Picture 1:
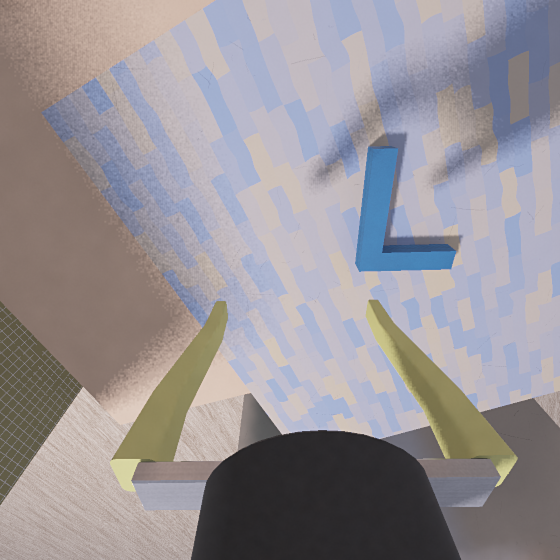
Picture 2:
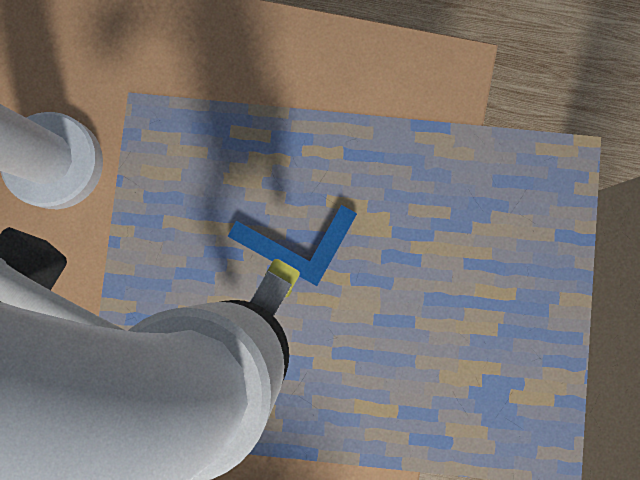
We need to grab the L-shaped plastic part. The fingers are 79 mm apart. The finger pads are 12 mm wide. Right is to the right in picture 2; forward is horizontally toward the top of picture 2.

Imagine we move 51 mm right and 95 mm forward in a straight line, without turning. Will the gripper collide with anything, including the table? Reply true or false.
false
